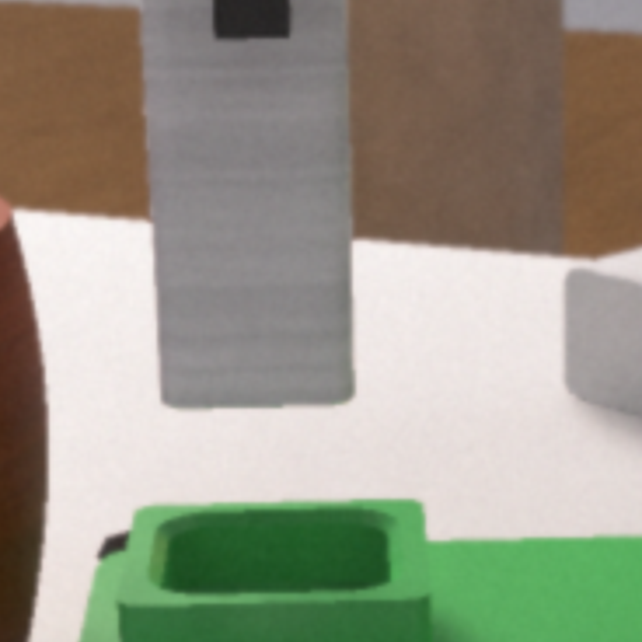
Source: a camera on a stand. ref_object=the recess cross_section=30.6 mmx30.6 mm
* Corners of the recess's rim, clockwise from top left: [169, 515], [387, 510], [391, 585], [157, 591]
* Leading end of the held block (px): [259, 380]
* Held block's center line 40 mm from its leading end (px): [248, 75]
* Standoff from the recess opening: 24 mm
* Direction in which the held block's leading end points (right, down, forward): [0.03, 0.92, 0.40]
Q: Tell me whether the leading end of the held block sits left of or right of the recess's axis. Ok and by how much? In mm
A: Left, 1 mm
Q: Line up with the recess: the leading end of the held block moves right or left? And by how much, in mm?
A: Right, 1 mm
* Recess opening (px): [276, 549]
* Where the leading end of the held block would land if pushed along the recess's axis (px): [265, 550]
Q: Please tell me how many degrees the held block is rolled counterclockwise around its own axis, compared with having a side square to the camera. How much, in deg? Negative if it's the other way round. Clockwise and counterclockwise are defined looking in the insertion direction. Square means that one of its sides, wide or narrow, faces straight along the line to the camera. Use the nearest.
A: -2.0
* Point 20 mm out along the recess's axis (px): [271, 407]
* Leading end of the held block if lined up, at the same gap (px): [270, 380]
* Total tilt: 0.3 degrees
